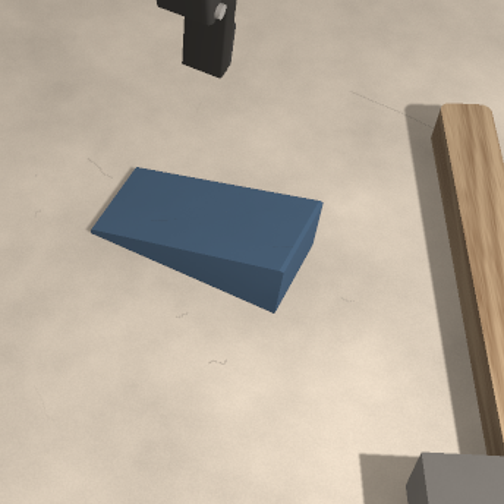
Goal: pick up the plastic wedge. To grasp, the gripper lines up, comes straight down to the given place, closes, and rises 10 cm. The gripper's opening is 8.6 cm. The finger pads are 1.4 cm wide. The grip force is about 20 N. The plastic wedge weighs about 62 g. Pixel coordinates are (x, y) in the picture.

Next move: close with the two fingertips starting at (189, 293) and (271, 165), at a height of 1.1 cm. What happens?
It's held firmly, and lifts cleanly.
